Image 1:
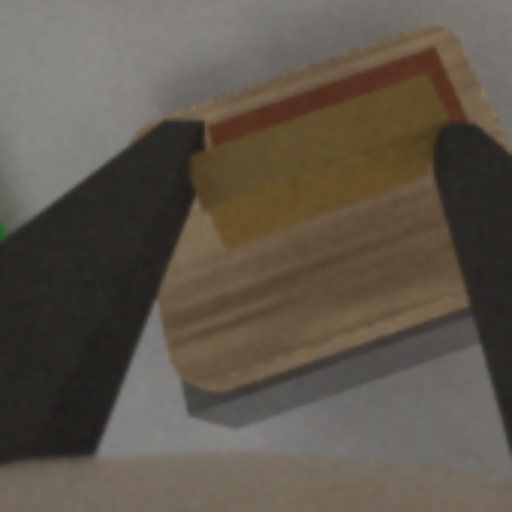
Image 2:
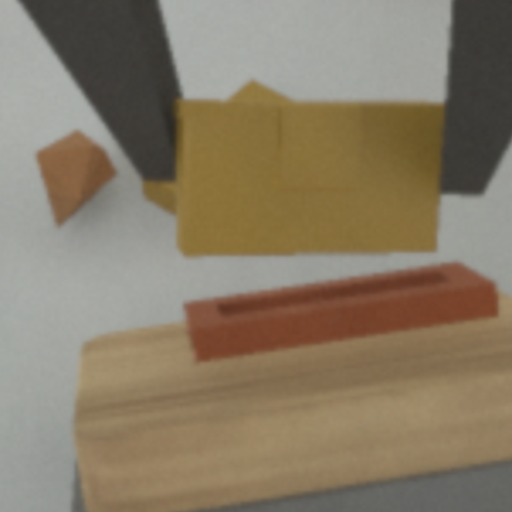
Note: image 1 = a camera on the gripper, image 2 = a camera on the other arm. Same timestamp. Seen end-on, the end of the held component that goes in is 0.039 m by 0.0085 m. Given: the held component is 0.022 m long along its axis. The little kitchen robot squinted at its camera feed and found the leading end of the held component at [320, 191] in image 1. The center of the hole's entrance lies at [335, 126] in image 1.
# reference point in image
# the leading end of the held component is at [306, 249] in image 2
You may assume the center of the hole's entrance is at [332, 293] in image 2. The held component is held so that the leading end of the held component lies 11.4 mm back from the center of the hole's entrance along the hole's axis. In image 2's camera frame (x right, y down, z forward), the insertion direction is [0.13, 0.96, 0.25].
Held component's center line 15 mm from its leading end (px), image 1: [319, 156]
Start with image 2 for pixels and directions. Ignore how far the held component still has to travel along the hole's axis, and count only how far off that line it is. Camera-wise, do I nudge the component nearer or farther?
farther
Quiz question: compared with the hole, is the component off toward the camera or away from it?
Toward it
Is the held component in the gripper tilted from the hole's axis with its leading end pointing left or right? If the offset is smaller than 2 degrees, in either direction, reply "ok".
Left
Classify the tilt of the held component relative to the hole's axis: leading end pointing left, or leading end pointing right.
Left
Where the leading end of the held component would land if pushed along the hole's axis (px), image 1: [329, 212]
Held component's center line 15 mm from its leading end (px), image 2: [309, 149]
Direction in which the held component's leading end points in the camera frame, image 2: [-0.02, 0.97, 0.26]
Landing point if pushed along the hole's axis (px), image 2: [313, 322]
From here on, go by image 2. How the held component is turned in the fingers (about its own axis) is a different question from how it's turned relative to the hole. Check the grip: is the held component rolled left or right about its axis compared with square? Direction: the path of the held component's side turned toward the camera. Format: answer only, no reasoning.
Right
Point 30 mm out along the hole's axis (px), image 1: [311, 50]
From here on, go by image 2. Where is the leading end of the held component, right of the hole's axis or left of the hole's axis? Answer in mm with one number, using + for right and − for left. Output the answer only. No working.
-4
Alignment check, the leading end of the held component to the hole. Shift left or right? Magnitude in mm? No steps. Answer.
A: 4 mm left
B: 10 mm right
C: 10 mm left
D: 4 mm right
D
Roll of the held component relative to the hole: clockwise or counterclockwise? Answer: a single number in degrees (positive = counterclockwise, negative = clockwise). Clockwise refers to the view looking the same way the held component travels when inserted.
4
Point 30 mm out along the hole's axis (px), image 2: [314, 114]
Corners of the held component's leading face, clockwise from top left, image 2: [174, 246], [418, 242], [438, 252], [182, 257]
